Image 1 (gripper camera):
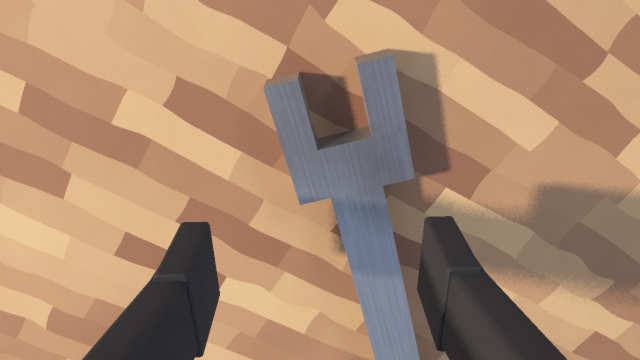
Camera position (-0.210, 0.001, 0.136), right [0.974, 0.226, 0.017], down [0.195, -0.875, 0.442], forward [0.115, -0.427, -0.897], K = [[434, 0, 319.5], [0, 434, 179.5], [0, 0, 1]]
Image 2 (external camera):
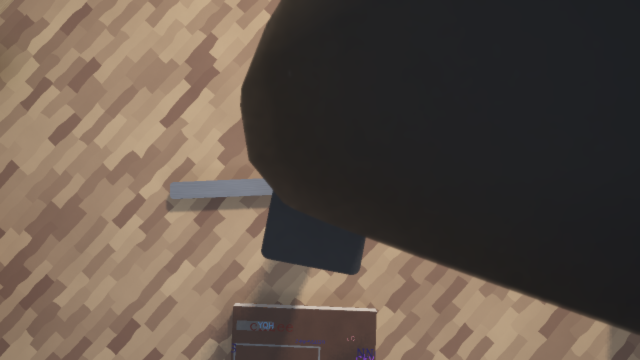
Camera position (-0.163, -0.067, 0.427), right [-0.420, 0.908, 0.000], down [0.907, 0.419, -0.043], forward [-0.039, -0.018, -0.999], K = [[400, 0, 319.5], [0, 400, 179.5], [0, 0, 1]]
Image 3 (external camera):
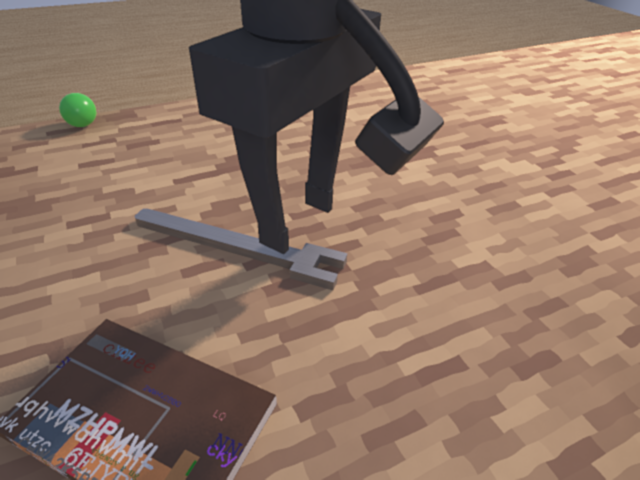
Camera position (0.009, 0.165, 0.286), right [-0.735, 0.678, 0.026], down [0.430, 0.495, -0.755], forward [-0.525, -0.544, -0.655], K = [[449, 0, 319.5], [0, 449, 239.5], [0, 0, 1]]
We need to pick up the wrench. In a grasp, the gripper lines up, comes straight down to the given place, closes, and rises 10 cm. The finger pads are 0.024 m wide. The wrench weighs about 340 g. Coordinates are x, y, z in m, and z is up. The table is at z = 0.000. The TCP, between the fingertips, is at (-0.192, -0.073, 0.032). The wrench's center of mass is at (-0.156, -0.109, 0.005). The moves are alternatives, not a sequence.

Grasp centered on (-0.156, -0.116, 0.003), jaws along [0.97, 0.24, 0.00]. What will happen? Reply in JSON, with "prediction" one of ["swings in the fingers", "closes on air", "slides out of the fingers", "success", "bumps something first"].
{"prediction": "success"}

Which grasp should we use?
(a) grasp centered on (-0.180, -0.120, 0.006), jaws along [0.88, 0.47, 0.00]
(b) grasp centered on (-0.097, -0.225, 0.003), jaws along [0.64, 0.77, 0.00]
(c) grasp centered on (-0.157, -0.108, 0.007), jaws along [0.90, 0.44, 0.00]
(c)

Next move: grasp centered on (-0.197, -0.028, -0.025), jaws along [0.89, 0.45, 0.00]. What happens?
A finger hits the table on the way in.

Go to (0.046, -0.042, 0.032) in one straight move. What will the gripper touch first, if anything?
Nothing

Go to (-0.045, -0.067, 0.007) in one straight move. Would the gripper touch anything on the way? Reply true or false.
true

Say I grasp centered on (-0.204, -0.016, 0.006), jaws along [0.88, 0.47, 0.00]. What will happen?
It swings in the fingers, since they grip too far from its center of mass.

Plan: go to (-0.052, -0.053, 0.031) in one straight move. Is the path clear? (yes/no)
yes

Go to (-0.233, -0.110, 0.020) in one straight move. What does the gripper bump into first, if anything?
Nothing

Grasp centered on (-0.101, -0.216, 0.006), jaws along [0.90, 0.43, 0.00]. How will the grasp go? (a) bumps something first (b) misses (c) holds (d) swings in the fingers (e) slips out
d

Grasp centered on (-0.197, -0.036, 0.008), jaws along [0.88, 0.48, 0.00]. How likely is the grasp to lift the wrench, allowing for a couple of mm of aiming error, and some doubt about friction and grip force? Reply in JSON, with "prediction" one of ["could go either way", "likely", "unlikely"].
{"prediction": "could go either way"}

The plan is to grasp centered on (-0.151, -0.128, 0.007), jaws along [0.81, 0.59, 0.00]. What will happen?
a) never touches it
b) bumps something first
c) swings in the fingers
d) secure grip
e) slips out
d
